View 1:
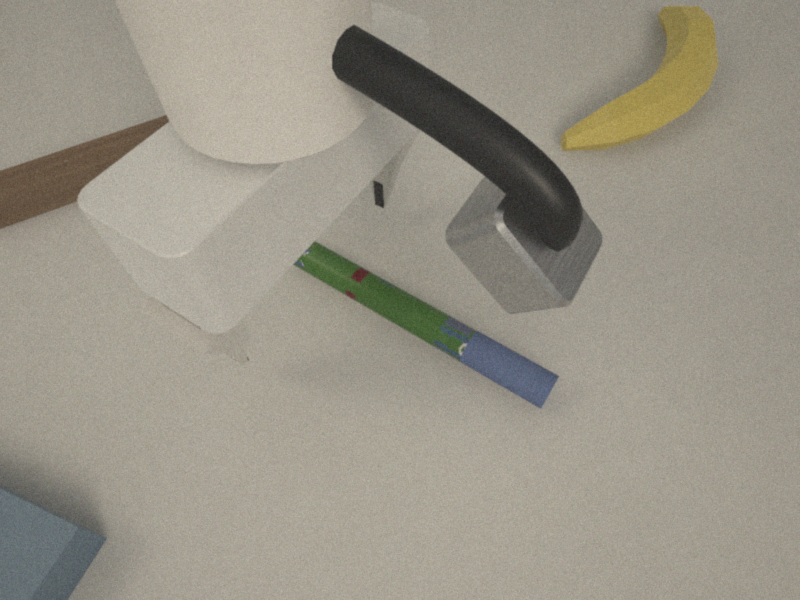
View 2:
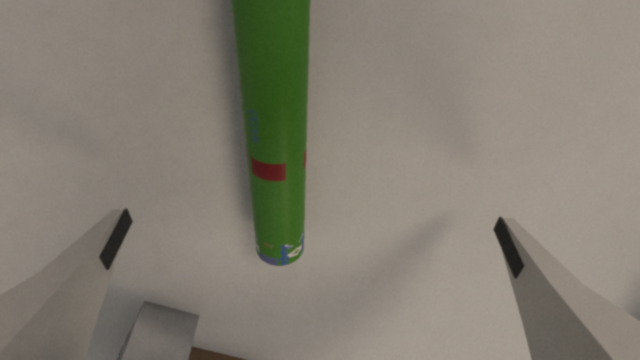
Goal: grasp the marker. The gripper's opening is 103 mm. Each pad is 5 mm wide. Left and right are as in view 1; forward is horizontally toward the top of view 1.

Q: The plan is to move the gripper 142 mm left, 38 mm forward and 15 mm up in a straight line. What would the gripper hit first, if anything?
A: Nothing
